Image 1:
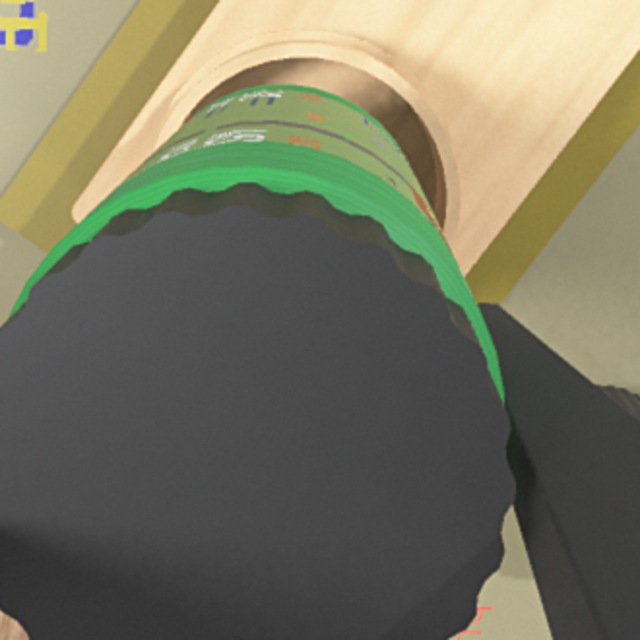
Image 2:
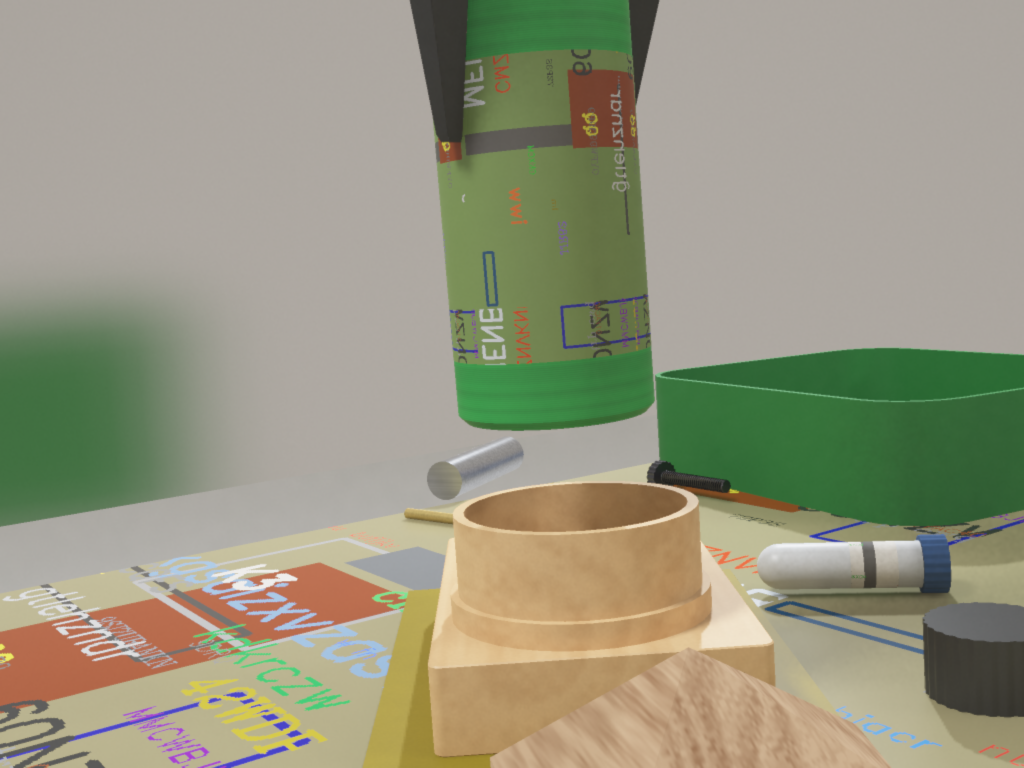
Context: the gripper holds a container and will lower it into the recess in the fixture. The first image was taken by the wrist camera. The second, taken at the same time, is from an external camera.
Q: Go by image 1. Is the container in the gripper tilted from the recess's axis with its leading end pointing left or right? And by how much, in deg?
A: right, 1 deg
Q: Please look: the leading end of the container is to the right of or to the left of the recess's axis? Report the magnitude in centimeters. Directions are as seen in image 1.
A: left, 0.35 cm
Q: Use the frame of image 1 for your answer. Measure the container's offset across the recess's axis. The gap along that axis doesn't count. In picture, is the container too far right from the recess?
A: No
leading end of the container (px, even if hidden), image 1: [282, 220]
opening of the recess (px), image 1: [302, 201]
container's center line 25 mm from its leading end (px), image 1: [277, 250]
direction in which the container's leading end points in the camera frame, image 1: [0.04, -0.13, 0.99]
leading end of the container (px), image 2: [556, 415]
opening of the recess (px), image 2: [574, 505]
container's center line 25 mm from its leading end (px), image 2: [549, 312]
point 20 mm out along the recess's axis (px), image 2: [570, 425]
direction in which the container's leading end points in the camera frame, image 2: [0.08, 0.99, 0.12]
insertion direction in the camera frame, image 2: [0.07, 0.99, 0.11]
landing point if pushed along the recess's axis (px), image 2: [562, 507]
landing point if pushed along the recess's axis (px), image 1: [284, 198]
